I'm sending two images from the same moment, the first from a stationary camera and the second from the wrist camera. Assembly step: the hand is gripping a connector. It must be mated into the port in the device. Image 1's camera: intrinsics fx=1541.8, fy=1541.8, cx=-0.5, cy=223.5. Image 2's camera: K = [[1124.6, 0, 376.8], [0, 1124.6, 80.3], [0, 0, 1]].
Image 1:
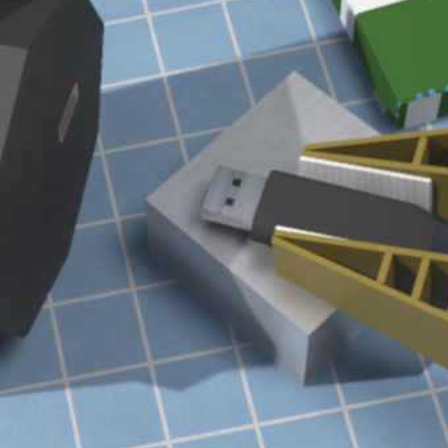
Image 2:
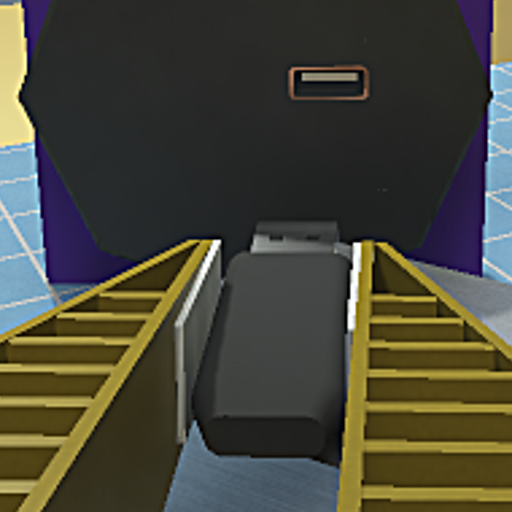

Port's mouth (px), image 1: (68, 112)
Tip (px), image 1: (208, 191)
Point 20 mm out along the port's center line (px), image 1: (155, 129)
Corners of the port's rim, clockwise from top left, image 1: (75, 84), (77, 96), (61, 140), (59, 128)
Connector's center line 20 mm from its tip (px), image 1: (296, 213)
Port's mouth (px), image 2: (329, 83)
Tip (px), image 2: (297, 235)
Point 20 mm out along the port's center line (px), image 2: (329, 122)
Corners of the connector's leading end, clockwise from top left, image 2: (257, 221), (337, 222), (337, 249), (257, 248)
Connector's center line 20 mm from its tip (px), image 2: (286, 301)
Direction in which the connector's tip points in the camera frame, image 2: [0.00, -0.31, 0.95]
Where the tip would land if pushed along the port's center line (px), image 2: (302, 153)
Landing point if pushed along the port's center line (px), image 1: (67, 162)
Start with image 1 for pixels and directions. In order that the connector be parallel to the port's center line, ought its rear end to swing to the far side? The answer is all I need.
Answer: Yes
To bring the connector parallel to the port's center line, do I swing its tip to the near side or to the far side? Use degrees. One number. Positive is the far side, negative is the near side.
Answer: -2
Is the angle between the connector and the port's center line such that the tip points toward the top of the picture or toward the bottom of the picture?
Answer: Up
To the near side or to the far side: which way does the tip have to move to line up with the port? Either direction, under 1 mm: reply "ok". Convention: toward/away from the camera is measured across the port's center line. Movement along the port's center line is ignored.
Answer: Near side
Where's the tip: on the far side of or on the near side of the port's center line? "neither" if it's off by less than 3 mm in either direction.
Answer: Far side
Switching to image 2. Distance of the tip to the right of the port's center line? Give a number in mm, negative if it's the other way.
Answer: -4.4
